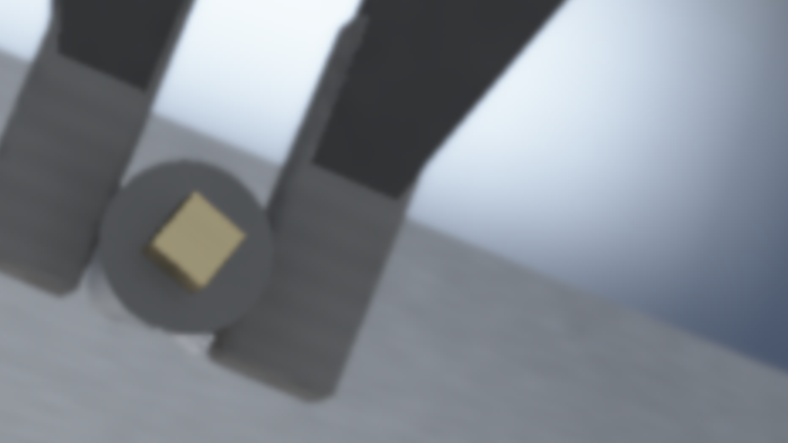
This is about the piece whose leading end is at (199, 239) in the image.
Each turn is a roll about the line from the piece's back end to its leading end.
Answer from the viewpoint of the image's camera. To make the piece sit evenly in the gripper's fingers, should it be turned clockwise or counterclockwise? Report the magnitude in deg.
Counterclockwise, 17°
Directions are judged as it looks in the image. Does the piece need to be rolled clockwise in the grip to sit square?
No
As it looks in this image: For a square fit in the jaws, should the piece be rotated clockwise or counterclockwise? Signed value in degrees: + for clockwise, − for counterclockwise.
-17
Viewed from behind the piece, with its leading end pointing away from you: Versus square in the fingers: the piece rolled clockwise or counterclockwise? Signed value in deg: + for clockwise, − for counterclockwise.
-17
